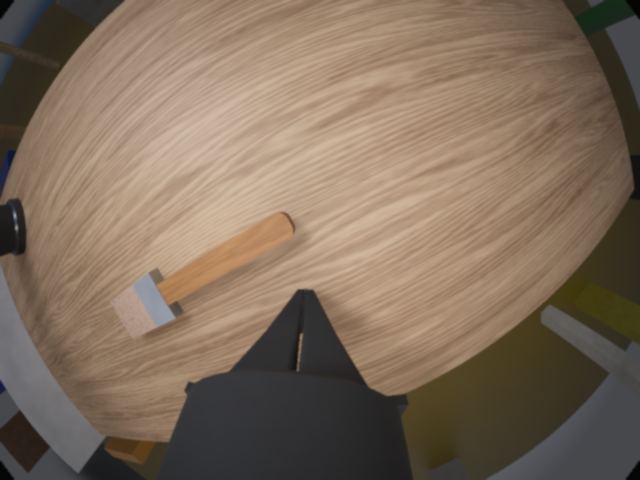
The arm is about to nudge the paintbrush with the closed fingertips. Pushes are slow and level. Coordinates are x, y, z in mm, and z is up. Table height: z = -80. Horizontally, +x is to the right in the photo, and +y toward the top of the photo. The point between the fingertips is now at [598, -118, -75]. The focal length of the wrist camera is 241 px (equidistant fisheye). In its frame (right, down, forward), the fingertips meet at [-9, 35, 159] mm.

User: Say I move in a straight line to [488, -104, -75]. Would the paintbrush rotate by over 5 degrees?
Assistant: Yes

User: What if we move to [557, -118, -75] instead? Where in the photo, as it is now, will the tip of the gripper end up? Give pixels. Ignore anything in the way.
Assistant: [247, 290]
